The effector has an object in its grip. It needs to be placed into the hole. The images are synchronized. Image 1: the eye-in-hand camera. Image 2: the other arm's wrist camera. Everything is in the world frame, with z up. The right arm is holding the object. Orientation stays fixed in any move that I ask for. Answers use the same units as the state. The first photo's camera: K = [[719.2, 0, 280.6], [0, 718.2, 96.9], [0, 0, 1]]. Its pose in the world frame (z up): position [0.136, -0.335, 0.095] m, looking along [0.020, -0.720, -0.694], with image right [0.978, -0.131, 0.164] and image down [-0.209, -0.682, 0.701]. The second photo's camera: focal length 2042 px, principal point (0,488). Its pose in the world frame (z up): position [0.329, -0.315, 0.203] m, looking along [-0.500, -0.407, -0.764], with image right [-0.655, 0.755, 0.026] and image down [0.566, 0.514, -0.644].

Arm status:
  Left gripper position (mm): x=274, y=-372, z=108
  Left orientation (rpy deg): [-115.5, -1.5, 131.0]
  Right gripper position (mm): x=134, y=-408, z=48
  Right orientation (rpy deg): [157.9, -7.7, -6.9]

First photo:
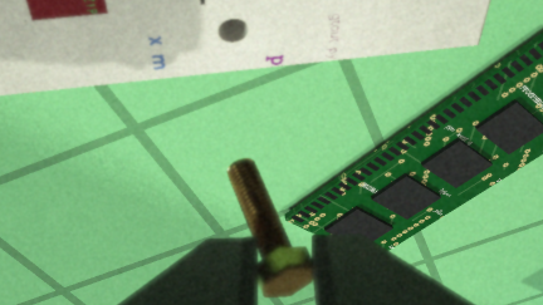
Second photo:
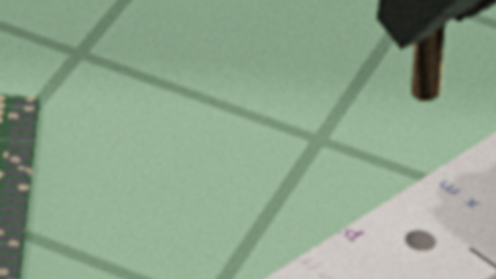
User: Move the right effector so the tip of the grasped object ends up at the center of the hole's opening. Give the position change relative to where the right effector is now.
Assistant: x=2, y=5, z=-21
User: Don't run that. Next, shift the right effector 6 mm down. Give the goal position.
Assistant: x=134, y=-408, z=42
